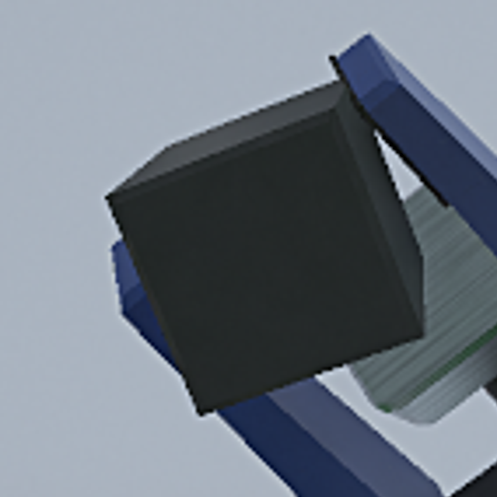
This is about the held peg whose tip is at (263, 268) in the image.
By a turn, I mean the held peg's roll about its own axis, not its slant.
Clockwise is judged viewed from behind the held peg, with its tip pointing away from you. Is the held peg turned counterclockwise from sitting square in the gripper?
Yes
